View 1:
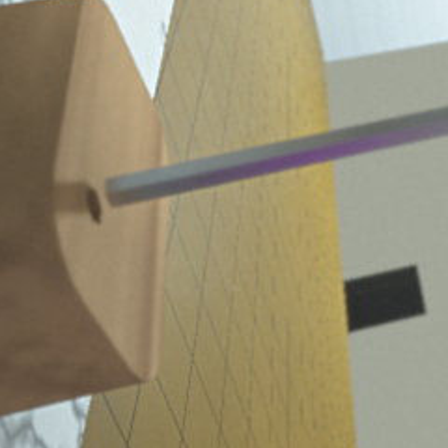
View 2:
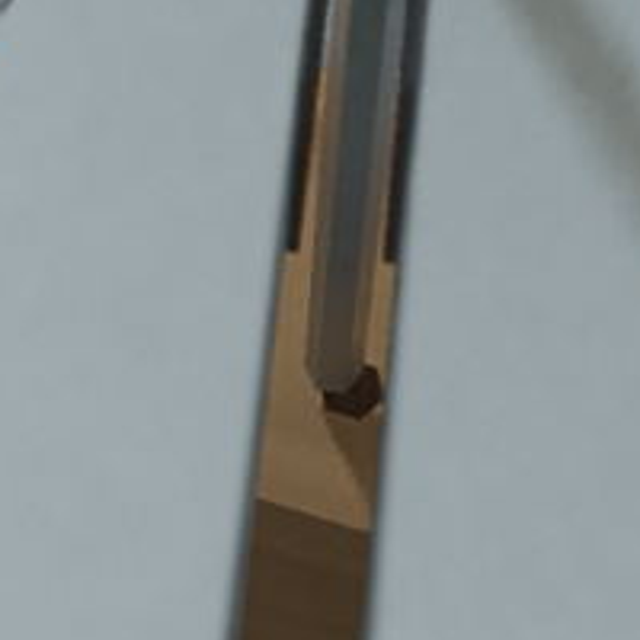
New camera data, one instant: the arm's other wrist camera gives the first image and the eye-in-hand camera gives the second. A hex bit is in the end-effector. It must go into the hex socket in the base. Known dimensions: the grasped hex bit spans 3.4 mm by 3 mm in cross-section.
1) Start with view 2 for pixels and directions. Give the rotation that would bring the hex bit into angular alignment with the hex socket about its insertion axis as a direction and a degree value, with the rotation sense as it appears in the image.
clockwise 12 deg
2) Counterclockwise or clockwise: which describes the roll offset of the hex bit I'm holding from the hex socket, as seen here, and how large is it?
Counterclockwise, 12°.
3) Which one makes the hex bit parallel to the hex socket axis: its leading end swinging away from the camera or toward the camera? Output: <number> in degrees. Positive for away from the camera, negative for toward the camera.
-2
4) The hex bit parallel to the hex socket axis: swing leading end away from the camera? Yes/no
No
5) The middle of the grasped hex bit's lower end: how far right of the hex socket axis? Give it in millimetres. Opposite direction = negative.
-1.2
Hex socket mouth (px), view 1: [94, 205]
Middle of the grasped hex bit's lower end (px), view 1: [110, 193]
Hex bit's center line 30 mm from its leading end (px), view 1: [413, 128]
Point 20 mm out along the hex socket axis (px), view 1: [305, 163]
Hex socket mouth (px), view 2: [351, 388]
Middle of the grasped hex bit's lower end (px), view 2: [333, 370]
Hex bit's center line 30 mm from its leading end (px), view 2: [360, 95]
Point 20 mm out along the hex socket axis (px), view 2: [373, 211]
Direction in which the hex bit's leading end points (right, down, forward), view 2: [-0.04, 0.54, 0.84]
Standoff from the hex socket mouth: 1.4 mm
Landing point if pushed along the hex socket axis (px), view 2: [332, 381]
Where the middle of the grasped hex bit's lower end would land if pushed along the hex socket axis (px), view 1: [95, 196]
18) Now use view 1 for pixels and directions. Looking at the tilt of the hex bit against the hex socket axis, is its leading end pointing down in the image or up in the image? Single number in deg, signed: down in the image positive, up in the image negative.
1
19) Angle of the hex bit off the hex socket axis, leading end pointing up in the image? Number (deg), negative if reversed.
-1
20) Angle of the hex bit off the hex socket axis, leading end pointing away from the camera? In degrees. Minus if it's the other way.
1
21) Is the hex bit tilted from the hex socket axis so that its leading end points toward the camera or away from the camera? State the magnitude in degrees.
Away, 1 degree
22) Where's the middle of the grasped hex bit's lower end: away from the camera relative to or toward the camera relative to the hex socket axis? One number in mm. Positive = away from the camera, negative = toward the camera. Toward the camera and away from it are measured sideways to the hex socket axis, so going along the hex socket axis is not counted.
0.9
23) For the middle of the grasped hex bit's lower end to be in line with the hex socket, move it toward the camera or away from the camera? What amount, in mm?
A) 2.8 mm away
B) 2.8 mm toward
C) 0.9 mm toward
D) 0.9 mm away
C
